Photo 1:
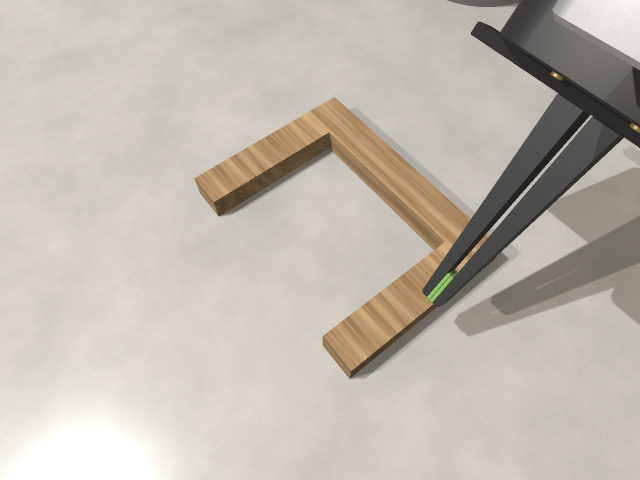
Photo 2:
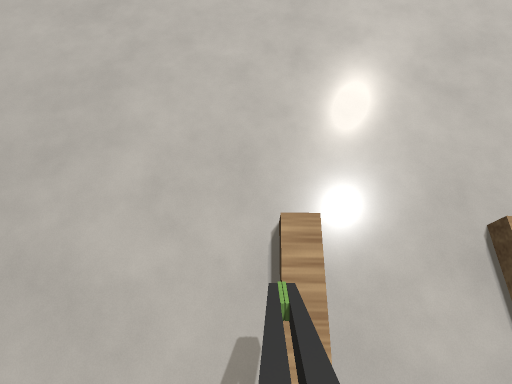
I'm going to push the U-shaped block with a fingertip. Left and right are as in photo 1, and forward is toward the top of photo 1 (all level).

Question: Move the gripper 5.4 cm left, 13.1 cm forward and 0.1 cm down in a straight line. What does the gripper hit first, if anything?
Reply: Nothing
